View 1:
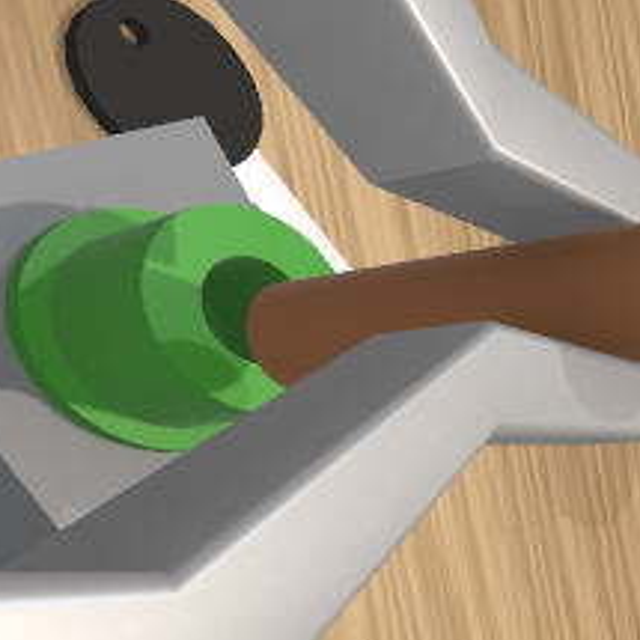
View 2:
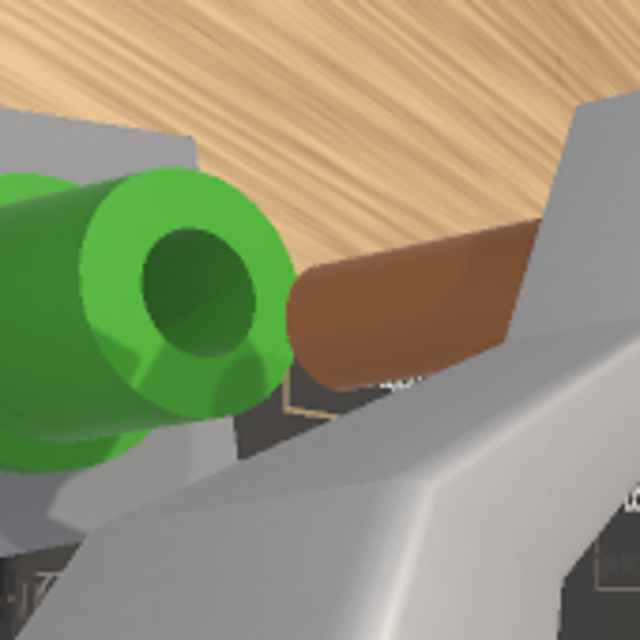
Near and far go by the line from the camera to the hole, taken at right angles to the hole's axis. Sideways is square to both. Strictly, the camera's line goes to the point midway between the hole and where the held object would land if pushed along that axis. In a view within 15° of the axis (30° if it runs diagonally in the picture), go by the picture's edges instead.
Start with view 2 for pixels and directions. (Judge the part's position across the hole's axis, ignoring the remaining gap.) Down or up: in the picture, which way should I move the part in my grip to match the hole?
up

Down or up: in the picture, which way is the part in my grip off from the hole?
down

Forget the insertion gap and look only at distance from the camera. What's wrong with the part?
Too far from the camera.

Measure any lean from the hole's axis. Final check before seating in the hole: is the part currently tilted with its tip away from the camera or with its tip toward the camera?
It is tilted with its tip 3° toward the camera.

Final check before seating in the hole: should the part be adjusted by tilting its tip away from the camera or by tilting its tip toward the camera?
It should be adjusted by tilting its tip 3° away from the camera.
